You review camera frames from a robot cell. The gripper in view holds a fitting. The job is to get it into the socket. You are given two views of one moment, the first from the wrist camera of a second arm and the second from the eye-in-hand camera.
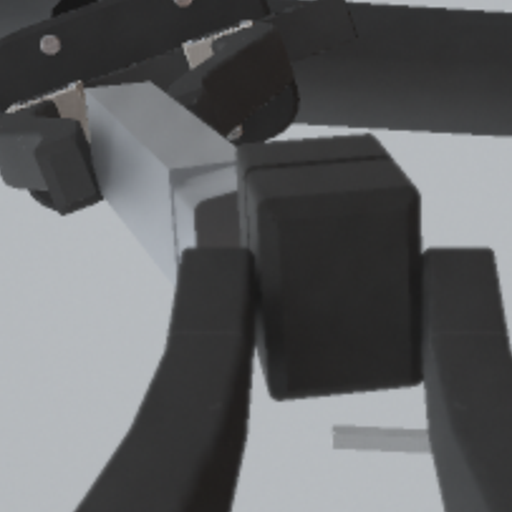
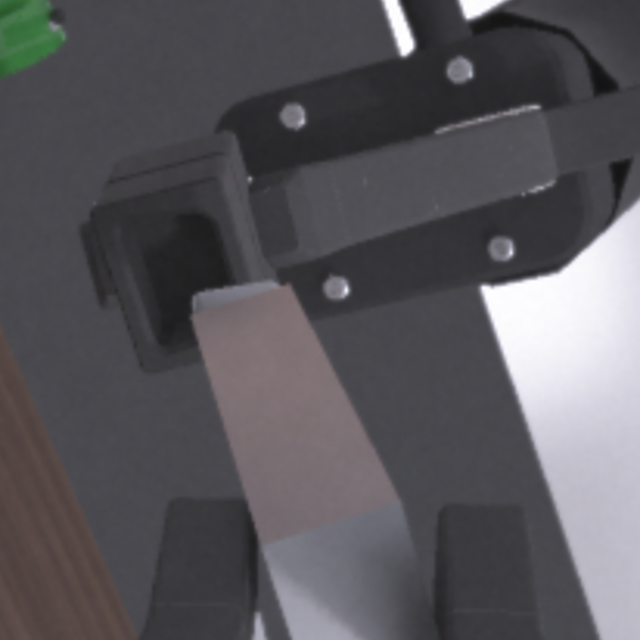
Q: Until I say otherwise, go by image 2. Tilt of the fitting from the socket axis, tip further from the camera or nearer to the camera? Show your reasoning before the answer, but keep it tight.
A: Tip at (251,343)
50 mm back along its center line: (323,525)
If it were straight, that would be at (216,549)
The difference has a component of 43.1 px nearer to the camera
At about 10.44 px/mm, that's 43.1 / 10.44 = 4.1 mm
Its rear end leans asin(4.1 / 50) = 5° that way, so its tip points further from the camera
Answer: further

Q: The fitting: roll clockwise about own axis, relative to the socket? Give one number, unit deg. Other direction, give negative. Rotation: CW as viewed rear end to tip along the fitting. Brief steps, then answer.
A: Across its tip, its midline runs from (210,357) to (292,330)
Matched to the socket, that would run from (210,356) to (292,331)
So it's rolled about 0°
Answer: 0

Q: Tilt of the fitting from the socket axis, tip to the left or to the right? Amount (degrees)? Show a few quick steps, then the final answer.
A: Tip at (251,343)
50 mm back along its center line: (323,525)
If it were straight, that would be at (216,549)
The difference has a component of 98.2 px to the right
At about 11.68 px/mm, that's 98.2 / 11.68 = 8.4 mm
Its rear end leans asin(8.4 / 50) = 10° that way, so its tip points to the left
Answer: left, 10°

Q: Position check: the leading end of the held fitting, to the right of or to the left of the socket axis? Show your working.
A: Tip at (251,343), socket at (180,279)
Gap along the axis ≈ 13.0 mm
Pushed straight in, it lands at (258,305)
Its miss has a component of 81.4 px to the right
Scale that way ≈ 8.5 px/mm
Offset = 81.4 / 8.5 = 9.6 mm
Answer: right

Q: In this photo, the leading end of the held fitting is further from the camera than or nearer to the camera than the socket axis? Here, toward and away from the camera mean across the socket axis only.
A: further

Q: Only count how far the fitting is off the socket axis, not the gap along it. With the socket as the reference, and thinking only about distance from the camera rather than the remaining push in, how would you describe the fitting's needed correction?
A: Closer to the camera
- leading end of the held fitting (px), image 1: (234,245)
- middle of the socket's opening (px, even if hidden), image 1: (310,228)
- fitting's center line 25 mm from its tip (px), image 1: (184,195)
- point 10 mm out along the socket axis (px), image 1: (298,204)
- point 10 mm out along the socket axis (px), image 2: (172,307)
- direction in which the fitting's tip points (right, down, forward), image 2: [-0.17, -0.40, 0.90]
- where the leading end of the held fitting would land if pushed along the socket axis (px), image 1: (244,280)
